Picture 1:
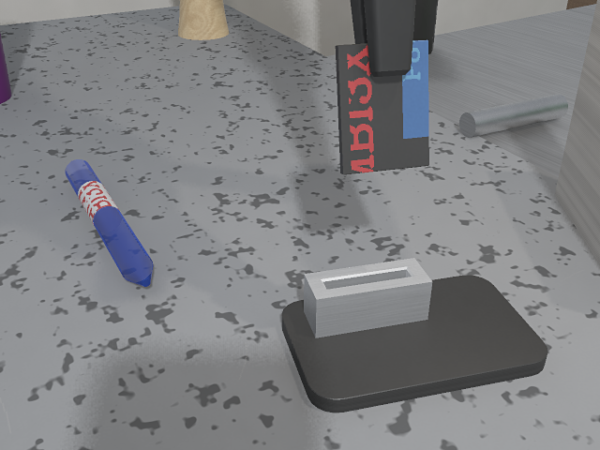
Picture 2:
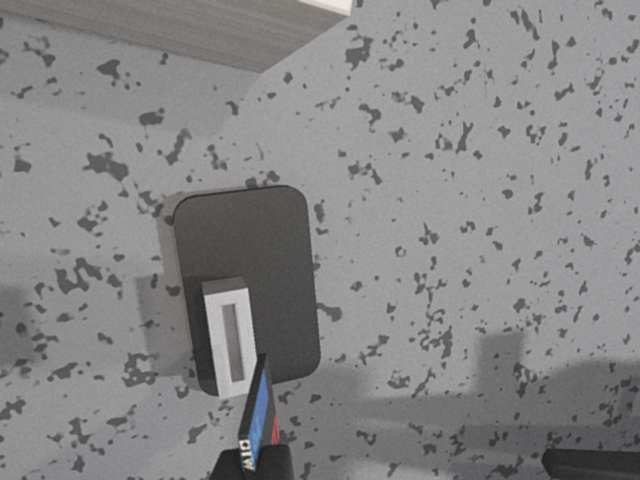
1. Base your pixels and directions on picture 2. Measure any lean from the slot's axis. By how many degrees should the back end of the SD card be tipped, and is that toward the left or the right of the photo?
16°, toward the right.
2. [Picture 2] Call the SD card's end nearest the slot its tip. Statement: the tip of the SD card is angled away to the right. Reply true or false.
true
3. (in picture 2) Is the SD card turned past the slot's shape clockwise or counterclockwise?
counterclockwise
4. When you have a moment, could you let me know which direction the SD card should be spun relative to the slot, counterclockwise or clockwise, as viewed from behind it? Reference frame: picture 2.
Clockwise
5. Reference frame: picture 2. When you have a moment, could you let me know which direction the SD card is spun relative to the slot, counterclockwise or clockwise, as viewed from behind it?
Counterclockwise
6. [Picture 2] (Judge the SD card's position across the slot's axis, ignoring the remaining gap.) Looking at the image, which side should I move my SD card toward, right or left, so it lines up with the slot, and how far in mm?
Left, 4.5 mm
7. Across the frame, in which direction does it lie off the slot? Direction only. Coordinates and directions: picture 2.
right
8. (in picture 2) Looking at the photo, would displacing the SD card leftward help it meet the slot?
Yes
